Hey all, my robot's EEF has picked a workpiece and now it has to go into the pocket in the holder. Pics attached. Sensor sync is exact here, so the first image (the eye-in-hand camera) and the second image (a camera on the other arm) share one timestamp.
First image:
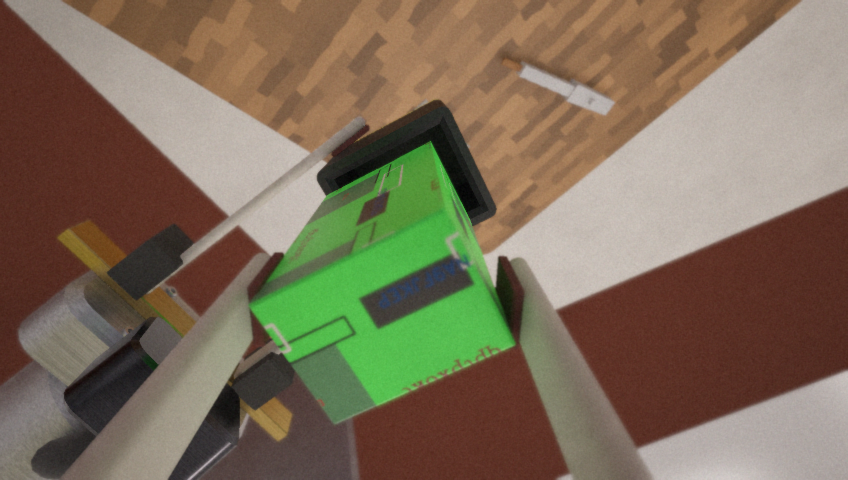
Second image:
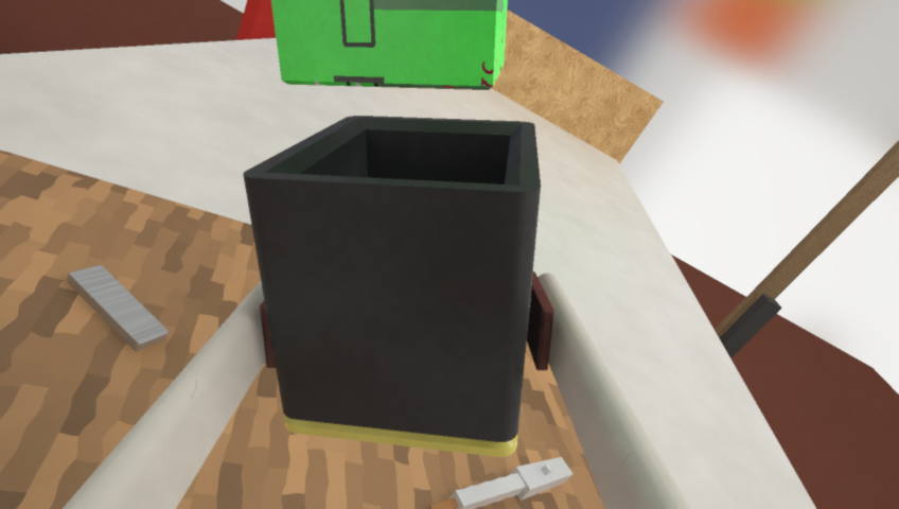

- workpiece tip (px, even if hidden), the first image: [399, 206]
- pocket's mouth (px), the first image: [407, 194]
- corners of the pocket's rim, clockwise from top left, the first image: [332, 180], [440, 124], [480, 207], [378, 257]
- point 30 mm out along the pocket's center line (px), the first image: [406, 222]
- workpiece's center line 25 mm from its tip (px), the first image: [395, 233]
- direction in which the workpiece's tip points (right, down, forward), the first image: [-0.02, -0.34, 0.94]
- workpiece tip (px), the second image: [413, 74]
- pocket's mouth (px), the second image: [418, 143]
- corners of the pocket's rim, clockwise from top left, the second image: [284, 169], [364, 119], [511, 125], [504, 180]
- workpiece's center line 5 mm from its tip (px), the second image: [412, 38]
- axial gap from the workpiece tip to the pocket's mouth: 11.1 mm
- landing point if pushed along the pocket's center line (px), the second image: [414, 146]
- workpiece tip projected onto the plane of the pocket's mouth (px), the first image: [400, 197]
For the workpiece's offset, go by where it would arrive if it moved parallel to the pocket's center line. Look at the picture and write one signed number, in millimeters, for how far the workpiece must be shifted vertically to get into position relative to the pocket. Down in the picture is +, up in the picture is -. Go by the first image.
-1.1 mm
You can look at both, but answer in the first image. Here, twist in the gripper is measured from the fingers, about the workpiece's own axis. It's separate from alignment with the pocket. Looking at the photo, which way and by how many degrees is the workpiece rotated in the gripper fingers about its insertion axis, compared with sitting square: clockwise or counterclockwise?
counterclockwise, 29°
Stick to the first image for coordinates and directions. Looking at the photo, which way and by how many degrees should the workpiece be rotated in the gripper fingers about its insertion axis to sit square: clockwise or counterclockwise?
clockwise, 29°
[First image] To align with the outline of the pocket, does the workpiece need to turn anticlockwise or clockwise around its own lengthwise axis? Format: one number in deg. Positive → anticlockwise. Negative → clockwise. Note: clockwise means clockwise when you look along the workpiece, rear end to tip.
0
